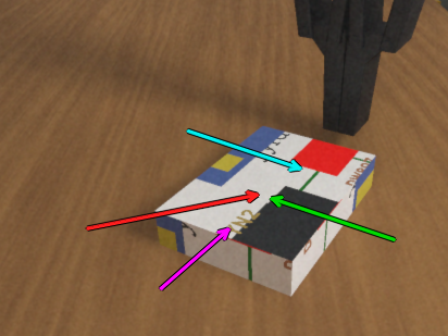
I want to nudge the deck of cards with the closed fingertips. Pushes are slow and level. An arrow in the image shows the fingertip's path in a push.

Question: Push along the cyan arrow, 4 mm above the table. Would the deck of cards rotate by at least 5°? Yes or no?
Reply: Yes
